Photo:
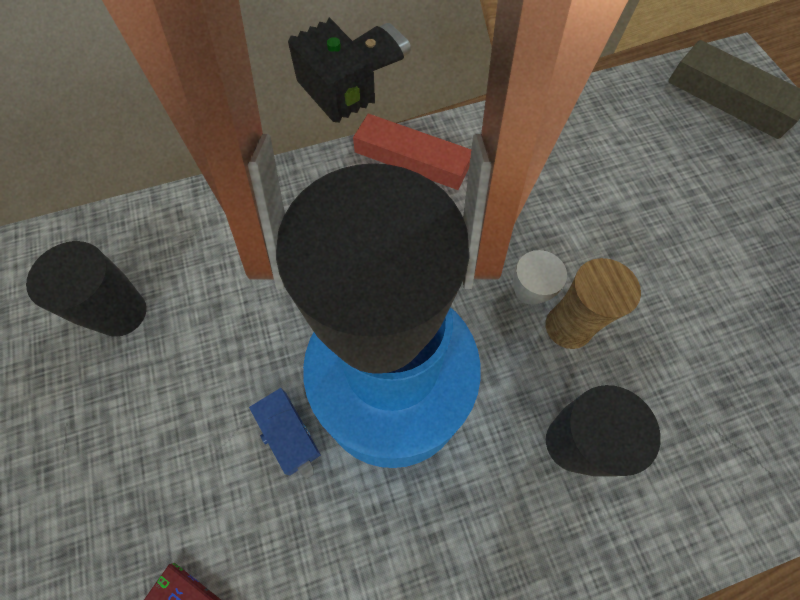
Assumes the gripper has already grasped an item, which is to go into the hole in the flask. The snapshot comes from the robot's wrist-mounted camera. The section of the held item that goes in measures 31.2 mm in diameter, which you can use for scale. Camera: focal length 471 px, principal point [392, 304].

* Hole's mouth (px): [391, 319]
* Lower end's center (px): [377, 324]
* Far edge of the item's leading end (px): [375, 279]
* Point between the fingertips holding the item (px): [374, 272]
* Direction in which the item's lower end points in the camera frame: [-0.01, 0.35, 0.94]
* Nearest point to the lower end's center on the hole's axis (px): [390, 300]
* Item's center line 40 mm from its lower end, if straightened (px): [370, 246]
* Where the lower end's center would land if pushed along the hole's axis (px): [379, 342]

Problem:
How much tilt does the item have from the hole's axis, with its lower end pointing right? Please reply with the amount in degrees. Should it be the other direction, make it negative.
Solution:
-0.7

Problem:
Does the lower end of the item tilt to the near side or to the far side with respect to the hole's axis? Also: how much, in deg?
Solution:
Far side, 2.3°

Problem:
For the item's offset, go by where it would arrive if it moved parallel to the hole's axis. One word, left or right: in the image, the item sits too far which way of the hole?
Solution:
left

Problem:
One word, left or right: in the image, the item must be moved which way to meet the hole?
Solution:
right

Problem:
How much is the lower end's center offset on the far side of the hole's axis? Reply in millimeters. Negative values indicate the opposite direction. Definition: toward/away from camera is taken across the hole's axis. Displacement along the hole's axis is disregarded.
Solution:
-7
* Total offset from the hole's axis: 8 mm
